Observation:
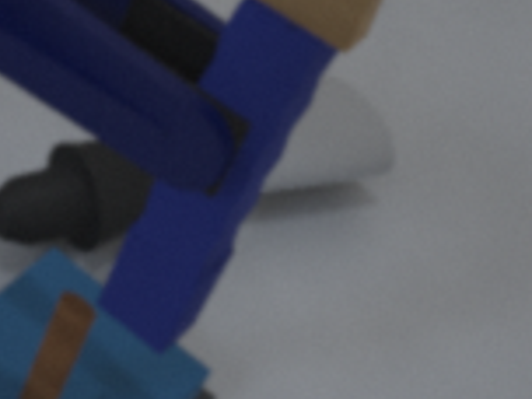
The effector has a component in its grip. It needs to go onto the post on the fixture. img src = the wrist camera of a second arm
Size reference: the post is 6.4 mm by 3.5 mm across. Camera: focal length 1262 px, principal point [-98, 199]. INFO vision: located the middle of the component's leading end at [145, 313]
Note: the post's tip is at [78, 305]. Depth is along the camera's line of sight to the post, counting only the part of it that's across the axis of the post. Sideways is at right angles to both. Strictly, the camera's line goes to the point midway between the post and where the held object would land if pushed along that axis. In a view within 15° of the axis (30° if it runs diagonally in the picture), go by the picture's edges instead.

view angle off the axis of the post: 41°
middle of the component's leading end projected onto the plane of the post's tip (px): [144, 315]
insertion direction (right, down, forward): [-0.16, 0.66, 0.73]
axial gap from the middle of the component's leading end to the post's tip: 0.05 cm
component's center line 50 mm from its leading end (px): [265, 73]

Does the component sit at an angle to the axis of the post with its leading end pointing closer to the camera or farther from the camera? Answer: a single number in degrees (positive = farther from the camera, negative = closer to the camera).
0
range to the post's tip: 19.5 cm
